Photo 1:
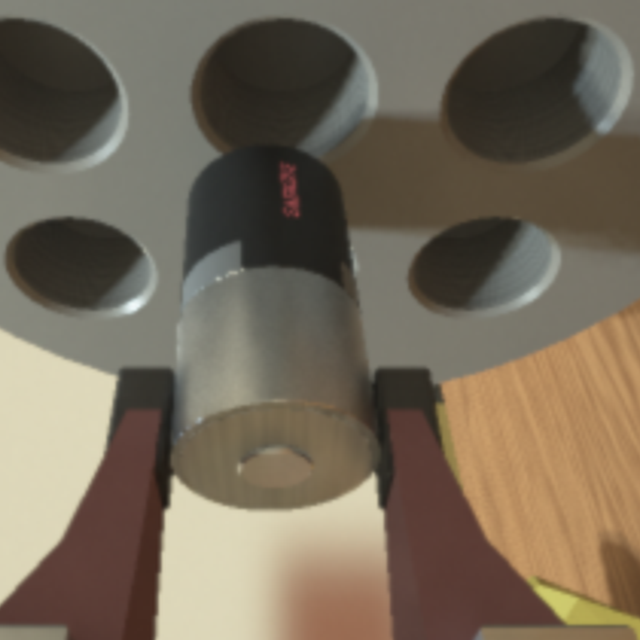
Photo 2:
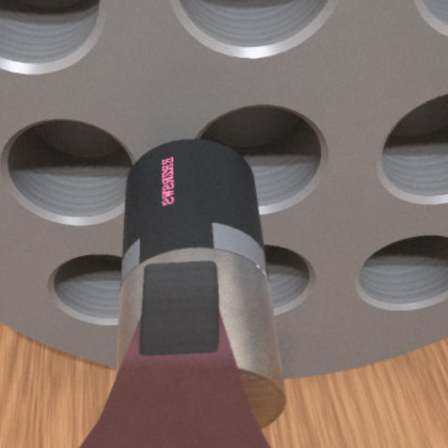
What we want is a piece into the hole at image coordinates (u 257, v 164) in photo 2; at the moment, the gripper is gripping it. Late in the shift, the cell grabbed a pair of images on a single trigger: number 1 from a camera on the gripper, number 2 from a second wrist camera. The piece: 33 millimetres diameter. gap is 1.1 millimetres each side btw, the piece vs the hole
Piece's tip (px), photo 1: (265, 206)
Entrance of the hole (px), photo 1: (284, 101)
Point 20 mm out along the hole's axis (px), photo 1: (285, 163)
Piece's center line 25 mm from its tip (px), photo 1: (269, 293)
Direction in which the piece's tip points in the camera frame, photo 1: [-0.03, -0.72, 0.70]
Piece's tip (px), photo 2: (190, 188)
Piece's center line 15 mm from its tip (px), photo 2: (192, 231)
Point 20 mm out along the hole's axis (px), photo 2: (263, 215)
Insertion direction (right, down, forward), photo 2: [0.00, -0.74, 0.68]
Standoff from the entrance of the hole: 12.4 mm
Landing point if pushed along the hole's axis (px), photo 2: (190, 157)
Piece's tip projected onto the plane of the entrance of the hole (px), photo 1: (266, 169)
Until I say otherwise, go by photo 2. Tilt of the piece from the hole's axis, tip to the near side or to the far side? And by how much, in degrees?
2° to the near side
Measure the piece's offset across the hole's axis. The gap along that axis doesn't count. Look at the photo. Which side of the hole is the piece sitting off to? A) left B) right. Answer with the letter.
A
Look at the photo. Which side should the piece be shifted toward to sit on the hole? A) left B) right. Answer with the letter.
B
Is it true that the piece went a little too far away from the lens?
No
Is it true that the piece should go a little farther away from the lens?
Yes
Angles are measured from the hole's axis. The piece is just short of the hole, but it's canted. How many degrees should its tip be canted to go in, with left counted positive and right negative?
-2°
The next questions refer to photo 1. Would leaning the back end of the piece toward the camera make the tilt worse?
Yes
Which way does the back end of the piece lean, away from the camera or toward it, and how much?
Toward the camera, 2 degrees.
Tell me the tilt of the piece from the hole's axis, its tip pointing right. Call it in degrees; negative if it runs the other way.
-2
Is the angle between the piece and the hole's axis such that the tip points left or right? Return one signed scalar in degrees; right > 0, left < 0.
-2
